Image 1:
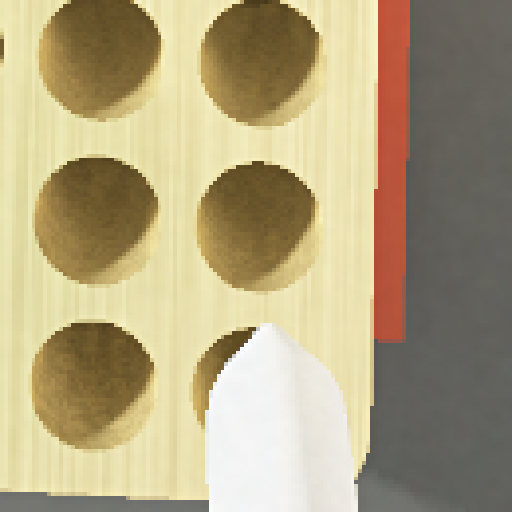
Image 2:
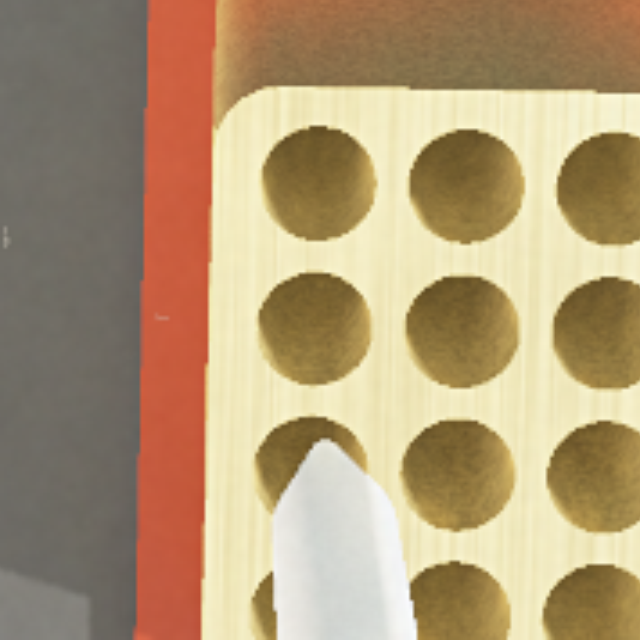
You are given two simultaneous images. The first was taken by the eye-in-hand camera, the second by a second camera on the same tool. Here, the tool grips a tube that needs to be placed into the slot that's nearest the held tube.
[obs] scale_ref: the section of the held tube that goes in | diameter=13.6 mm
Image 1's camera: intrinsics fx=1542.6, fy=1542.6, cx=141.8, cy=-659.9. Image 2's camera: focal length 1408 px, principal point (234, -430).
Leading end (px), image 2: (325, 454)
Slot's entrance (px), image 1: (259, 227)
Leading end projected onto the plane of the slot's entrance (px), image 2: (312, 335)
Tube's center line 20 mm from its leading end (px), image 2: (340, 583)
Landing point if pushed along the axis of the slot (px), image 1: (261, 220)
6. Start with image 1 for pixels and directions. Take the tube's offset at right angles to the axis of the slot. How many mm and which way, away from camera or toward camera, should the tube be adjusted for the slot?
0.8 mm away from the camera.
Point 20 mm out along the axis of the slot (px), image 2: (325, 425)
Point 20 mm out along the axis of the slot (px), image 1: (266, 325)
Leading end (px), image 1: (270, 339)
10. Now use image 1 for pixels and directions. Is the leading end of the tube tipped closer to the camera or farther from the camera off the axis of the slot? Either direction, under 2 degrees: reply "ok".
ok
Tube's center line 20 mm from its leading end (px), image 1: (280, 470)
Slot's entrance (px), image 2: (314, 328)
